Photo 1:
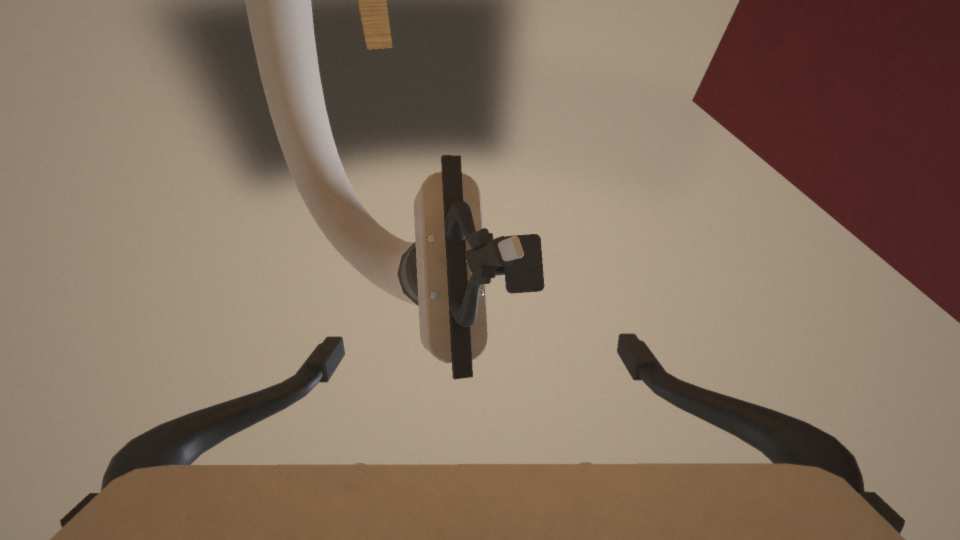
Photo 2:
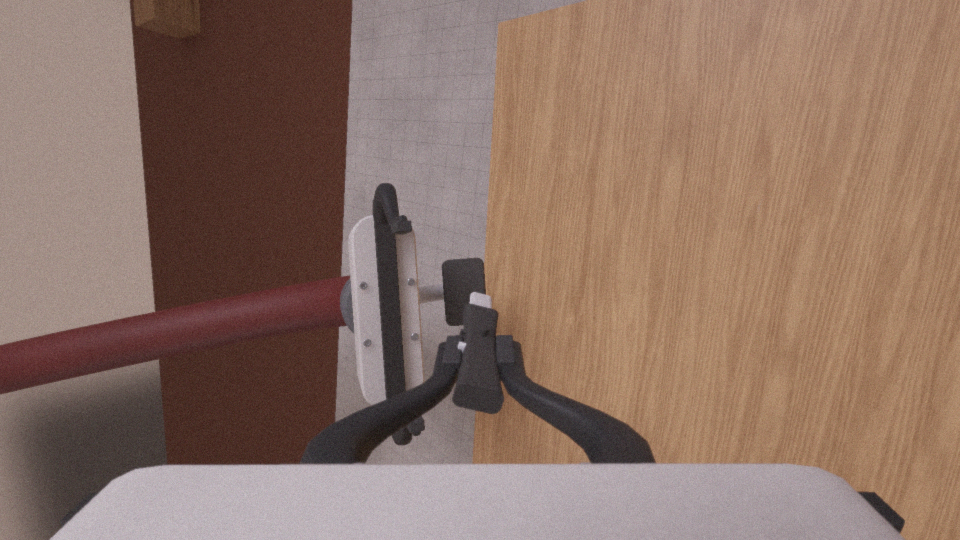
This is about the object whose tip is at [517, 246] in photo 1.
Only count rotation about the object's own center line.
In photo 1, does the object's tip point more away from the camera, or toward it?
toward
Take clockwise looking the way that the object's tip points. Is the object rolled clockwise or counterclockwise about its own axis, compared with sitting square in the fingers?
clockwise
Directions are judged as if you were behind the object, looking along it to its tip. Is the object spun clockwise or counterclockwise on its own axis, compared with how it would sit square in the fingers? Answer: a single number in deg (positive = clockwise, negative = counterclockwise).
16
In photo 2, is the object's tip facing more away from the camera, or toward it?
away
